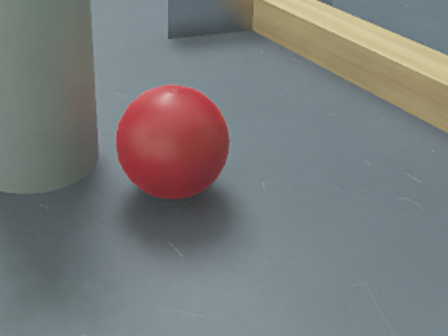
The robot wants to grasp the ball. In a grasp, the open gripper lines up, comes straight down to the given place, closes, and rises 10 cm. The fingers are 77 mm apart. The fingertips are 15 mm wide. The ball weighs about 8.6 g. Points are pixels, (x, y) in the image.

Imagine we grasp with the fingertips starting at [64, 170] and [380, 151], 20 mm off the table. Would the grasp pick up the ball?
No.
